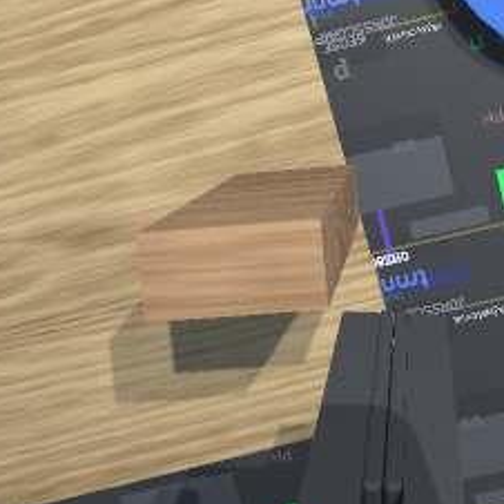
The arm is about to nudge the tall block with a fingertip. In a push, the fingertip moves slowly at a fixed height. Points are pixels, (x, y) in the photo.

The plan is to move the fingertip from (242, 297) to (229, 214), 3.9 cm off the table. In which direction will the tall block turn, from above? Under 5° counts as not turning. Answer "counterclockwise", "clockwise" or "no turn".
clockwise
